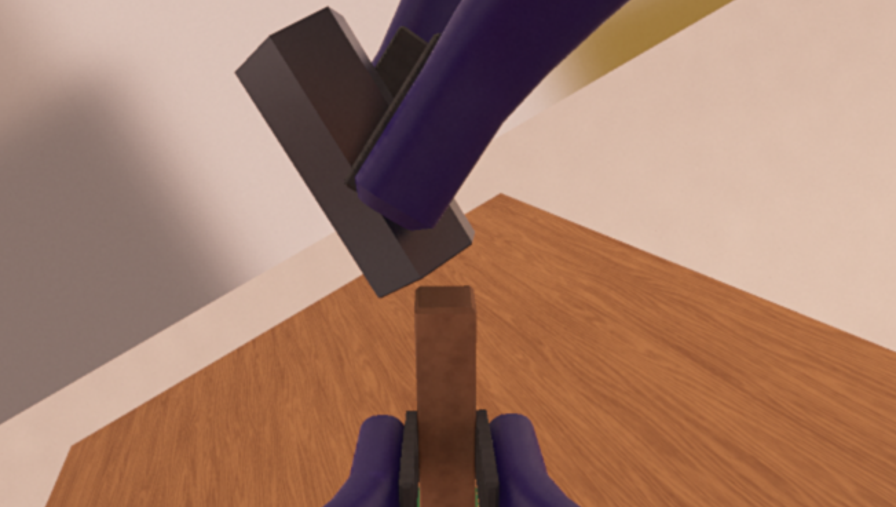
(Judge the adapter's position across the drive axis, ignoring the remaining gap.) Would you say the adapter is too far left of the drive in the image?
Yes

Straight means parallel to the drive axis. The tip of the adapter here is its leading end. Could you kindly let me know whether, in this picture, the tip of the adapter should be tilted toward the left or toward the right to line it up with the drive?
The tip should be tilted toward the left.

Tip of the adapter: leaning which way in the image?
Right

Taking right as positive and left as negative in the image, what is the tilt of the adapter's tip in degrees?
30.7°

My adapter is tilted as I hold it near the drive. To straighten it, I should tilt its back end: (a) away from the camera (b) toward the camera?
b

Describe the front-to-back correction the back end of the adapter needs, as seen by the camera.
Leaning toward the camera

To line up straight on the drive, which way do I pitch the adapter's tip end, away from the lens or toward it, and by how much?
Away from the lens, 13.5°
